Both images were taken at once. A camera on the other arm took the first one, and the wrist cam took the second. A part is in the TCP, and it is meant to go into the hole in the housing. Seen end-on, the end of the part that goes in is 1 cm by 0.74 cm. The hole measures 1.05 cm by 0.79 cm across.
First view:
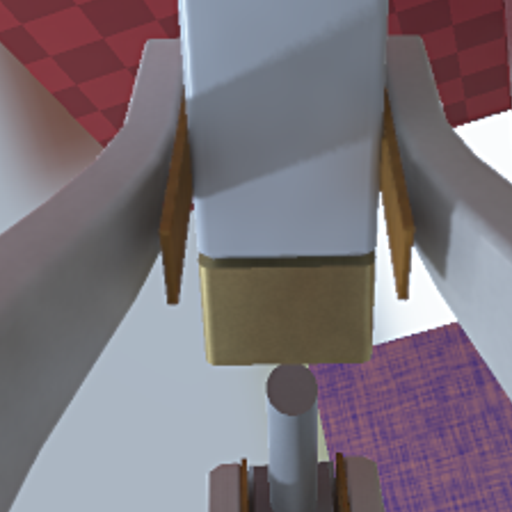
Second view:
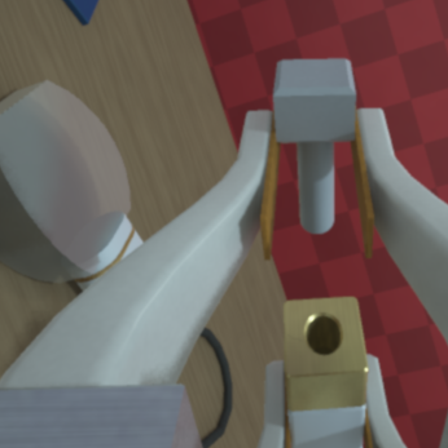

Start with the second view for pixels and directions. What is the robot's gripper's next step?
Roll the part 3° counterclockwise, as seen from its tail end. Shift the part 1 mm right and 11 mm to the near side. Then slide it straight in.
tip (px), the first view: (291, 388)
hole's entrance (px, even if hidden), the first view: (288, 301)
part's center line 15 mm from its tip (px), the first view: (292, 459)
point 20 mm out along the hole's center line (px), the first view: (289, 420)
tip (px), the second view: (317, 218)
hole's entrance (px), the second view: (323, 333)
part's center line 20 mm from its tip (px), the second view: (315, 140)
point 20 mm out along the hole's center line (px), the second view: (322, 272)
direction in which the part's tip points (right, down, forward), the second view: [0.01, 0.82, 0.57]
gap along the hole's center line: 26 mm
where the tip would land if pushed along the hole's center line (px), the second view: (318, 296)
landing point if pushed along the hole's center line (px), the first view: (290, 245)
